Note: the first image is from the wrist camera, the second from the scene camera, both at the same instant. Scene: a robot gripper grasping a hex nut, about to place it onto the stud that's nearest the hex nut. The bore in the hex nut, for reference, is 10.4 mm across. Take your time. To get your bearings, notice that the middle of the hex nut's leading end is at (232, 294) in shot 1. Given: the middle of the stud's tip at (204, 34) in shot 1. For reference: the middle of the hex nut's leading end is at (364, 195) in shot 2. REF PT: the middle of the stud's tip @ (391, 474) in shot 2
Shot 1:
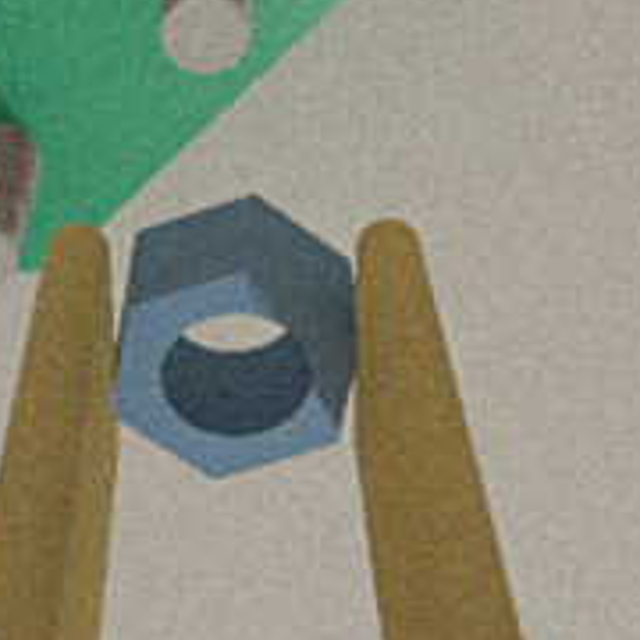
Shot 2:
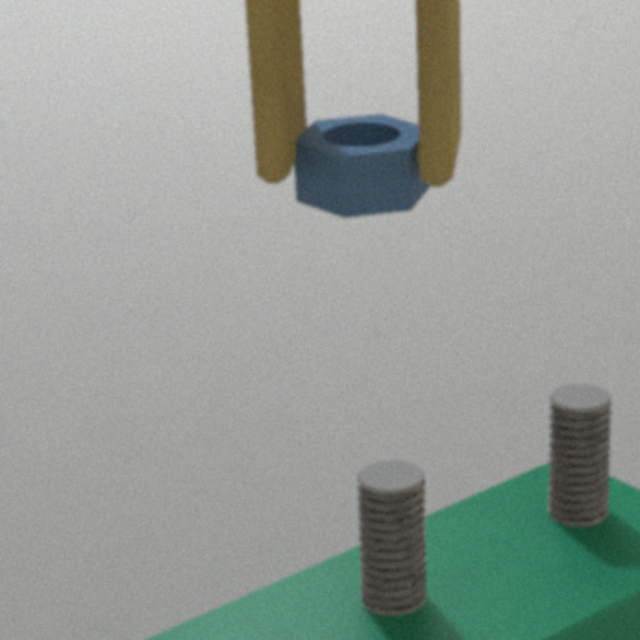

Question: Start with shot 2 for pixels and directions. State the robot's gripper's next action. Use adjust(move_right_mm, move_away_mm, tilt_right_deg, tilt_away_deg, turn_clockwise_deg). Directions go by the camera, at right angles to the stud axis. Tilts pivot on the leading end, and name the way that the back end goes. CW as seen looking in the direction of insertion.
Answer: adjust(2.7, 0.8, 1, 0, 0)
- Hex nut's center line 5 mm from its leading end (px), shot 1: (234, 341)
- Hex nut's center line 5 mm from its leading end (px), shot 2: (362, 159)
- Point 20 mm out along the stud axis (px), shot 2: (388, 346)
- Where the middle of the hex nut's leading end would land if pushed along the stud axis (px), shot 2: (372, 477)
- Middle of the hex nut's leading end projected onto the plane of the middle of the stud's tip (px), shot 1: (229, 24)
